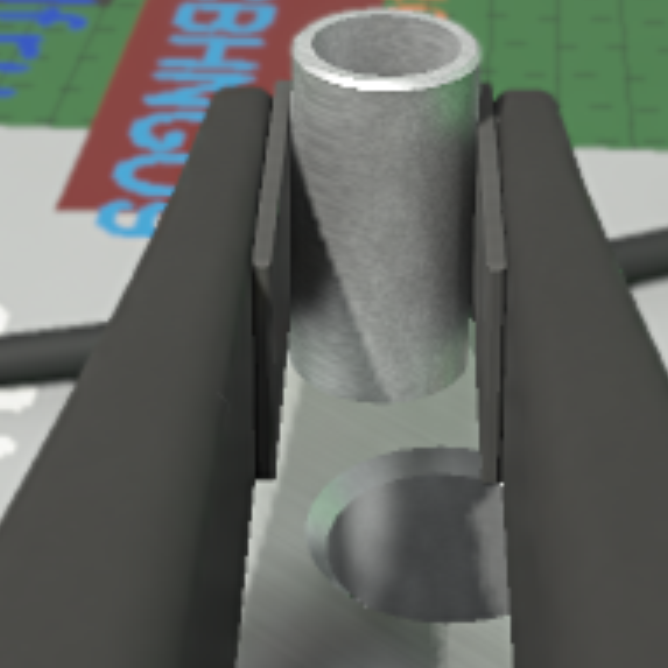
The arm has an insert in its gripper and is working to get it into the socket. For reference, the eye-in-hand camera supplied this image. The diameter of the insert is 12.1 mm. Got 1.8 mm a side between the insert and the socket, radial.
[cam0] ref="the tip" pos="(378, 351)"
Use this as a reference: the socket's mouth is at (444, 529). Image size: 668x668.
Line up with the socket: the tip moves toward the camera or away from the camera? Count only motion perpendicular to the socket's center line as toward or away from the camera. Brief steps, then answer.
Tip at (378, 351), socket at (444, 529)
Gap along the axis ≈ 10.9 mm
Pushed straight in, it lands at (378, 488)
Its miss has a component of 39.8 px away from the camera
Scale that way ≈ 9.3 px/mm
Offset = 39.8 / 9.3 = 4.3 mm
=> Toward
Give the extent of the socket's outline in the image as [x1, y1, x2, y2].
[326, 458, 562, 608]
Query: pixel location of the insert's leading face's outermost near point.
(376, 403)
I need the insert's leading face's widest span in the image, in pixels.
180
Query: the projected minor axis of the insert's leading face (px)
99
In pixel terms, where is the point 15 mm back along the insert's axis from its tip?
(384, 149)
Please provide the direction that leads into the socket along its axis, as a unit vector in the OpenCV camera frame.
[0.00, 0.94, 0.34]
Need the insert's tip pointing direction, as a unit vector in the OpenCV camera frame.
[-0.02, 0.94, 0.33]
